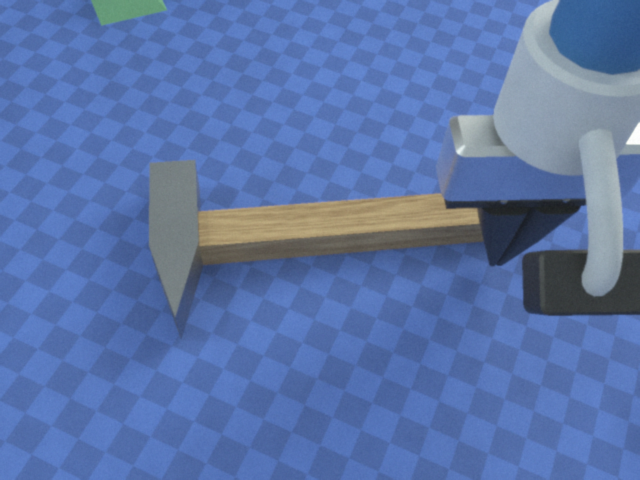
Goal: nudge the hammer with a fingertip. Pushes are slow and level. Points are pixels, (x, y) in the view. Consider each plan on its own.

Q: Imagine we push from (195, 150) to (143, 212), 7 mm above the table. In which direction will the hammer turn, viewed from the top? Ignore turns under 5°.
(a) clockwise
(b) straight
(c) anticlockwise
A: c

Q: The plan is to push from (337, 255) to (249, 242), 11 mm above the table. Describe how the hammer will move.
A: It slides, and turns counterclockwise by about 15° (seen from above).

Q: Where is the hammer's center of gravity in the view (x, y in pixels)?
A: (196, 231)

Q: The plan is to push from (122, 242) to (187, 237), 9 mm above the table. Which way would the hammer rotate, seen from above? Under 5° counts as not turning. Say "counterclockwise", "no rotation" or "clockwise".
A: no rotation

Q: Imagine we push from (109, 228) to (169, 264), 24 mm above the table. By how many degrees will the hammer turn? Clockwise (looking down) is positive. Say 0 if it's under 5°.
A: -14

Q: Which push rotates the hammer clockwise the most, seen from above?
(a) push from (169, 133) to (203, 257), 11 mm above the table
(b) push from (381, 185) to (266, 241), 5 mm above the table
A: (b)

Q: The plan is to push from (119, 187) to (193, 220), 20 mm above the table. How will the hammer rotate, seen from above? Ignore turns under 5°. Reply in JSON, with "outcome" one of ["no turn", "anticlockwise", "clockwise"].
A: {"outcome": "clockwise"}

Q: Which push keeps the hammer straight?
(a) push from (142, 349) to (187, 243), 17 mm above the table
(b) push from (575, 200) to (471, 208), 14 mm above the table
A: (b)

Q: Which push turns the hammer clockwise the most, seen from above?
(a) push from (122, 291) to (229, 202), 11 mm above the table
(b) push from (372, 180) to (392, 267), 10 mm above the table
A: (b)

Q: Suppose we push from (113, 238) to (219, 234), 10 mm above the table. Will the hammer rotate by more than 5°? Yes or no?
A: No
